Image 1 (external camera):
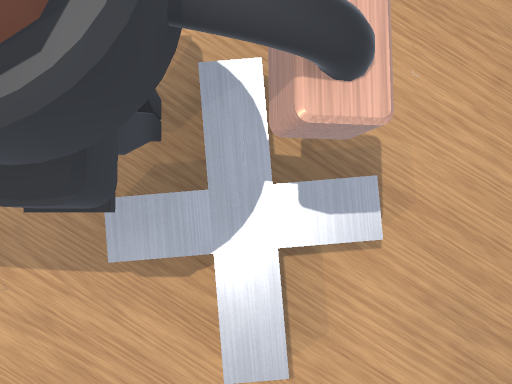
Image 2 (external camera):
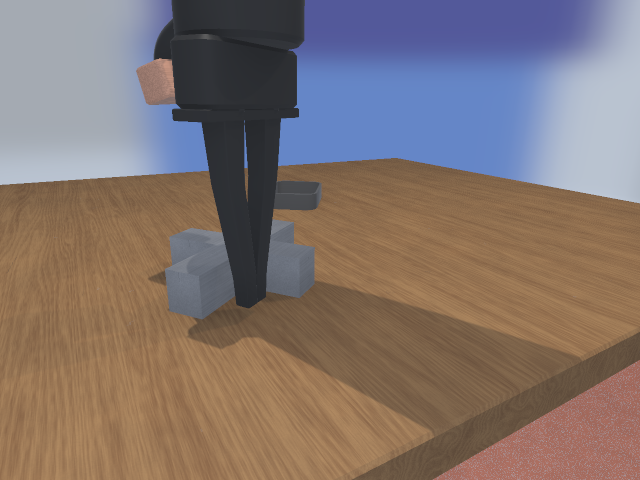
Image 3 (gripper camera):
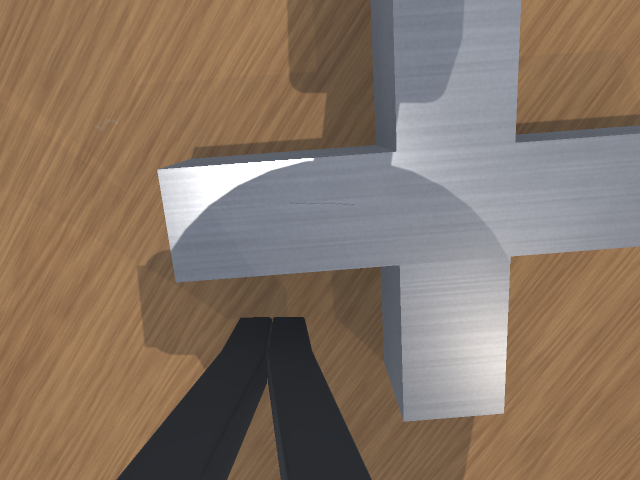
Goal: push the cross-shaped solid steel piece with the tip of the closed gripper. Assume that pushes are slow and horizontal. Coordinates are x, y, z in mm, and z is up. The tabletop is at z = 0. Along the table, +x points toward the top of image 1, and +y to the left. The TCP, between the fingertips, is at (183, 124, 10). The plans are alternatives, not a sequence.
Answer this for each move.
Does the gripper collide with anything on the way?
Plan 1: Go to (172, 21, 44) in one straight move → Yes
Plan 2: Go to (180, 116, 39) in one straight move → No
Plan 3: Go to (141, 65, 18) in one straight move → Yes
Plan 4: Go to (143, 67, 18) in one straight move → Yes
